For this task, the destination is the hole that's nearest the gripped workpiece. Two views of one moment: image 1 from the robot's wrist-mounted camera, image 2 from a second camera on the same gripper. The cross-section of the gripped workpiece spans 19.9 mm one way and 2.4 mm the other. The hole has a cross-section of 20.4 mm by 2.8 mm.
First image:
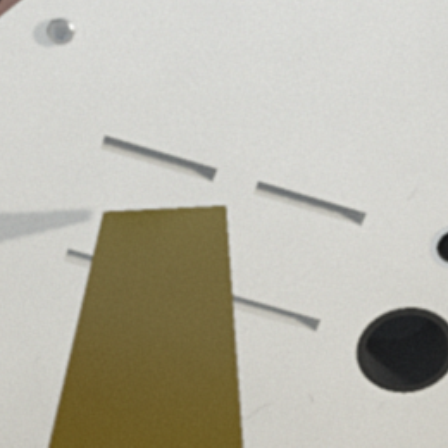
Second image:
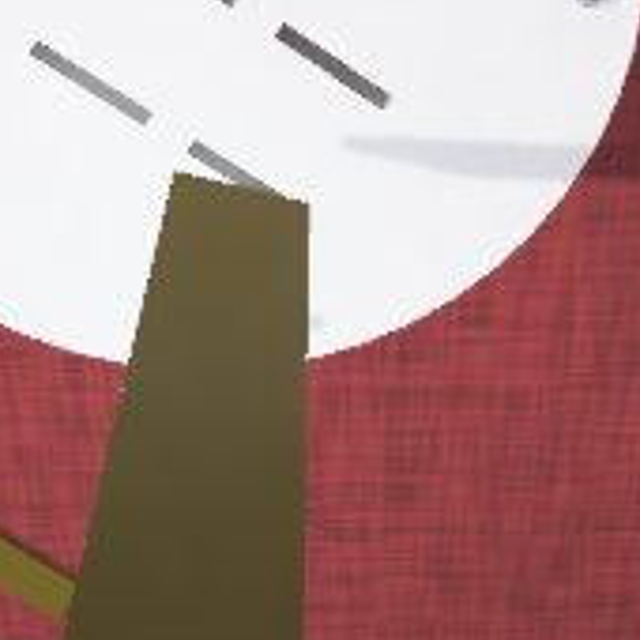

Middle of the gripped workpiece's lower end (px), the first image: (165, 214)
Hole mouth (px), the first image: (159, 158)
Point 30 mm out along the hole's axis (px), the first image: (148, 251)
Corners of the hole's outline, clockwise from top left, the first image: (104, 134), (218, 168), (212, 182), (99, 148)
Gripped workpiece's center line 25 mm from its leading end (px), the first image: (159, 292)
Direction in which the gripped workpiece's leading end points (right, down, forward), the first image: [-0.02, -0.24, 0.97]
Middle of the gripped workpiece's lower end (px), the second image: (240, 192)
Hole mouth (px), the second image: (244, 180)
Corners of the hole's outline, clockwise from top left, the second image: (195, 138), (303, 207), (292, 219), (185, 152)
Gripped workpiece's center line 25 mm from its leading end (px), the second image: (226, 305)
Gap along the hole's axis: 11.8 mm
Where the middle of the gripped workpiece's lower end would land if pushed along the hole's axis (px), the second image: (243, 154)
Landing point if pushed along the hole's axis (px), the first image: (168, 180)

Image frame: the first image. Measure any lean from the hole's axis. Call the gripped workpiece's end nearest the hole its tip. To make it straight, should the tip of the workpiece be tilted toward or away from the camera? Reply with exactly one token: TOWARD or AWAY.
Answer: TOWARD

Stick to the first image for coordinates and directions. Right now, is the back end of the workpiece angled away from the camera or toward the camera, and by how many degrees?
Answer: Toward the camera, 4 degrees

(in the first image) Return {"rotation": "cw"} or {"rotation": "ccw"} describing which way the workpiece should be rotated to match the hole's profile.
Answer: {"rotation": "cw"}

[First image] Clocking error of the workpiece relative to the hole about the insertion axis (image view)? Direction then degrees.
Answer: CCW 21 deg

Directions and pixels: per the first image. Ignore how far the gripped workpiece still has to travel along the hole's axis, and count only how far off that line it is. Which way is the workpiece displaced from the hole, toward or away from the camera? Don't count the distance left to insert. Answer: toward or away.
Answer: away
